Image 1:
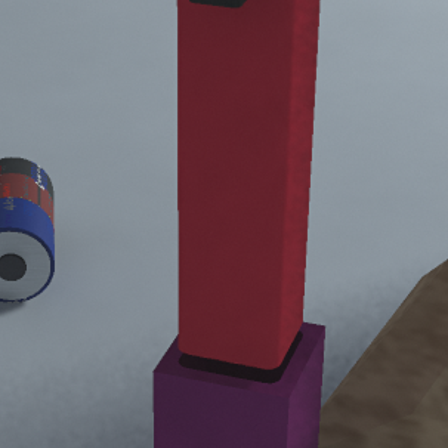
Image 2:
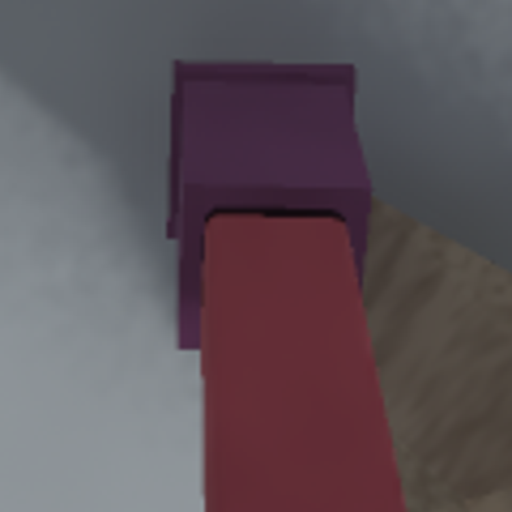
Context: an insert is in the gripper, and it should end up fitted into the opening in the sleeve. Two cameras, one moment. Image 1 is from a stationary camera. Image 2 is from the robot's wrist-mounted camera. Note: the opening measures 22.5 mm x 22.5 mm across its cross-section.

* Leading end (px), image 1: x=241, y=336
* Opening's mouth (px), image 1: x=241, y=348
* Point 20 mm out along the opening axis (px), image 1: x=243, y=267
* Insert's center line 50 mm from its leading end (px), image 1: x=247, y=119
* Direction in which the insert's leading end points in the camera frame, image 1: [-0.03, 0.84, 0.54]
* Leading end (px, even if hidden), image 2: x=272, y=279
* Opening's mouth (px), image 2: x=271, y=272
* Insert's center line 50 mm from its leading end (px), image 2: x=290, y=443
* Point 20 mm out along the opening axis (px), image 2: x=277, y=329
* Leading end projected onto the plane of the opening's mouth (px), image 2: x=271, y=271
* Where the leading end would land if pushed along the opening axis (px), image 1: x=241, y=347

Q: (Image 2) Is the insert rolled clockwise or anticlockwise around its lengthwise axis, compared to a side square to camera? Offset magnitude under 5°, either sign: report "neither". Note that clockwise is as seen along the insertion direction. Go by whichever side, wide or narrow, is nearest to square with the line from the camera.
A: Clockwise

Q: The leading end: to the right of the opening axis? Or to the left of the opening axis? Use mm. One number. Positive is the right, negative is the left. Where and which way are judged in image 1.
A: -0.1
